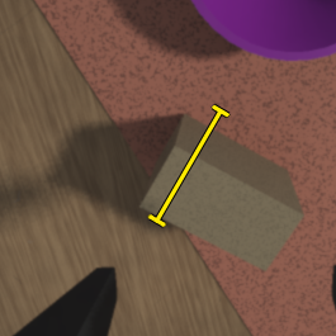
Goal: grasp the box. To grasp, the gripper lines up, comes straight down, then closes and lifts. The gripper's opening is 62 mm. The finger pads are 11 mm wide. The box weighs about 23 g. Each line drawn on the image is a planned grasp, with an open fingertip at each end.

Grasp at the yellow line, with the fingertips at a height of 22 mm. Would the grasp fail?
No.
